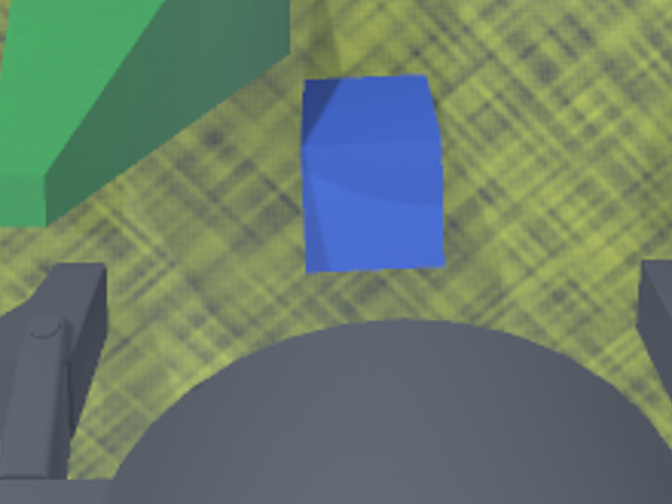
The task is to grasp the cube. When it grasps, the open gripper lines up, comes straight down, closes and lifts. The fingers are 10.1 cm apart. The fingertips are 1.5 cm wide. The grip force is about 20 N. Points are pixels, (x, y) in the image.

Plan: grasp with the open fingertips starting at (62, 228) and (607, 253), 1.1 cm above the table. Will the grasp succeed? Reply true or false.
true
